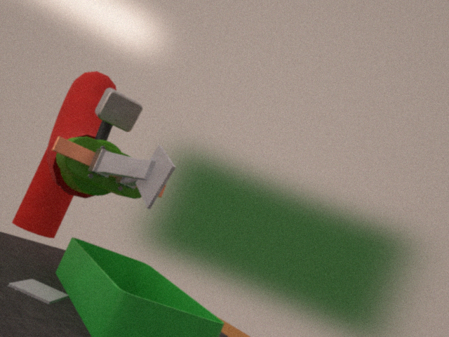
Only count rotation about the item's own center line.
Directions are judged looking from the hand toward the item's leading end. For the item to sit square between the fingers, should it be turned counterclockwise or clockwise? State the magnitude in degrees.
0.0 deg
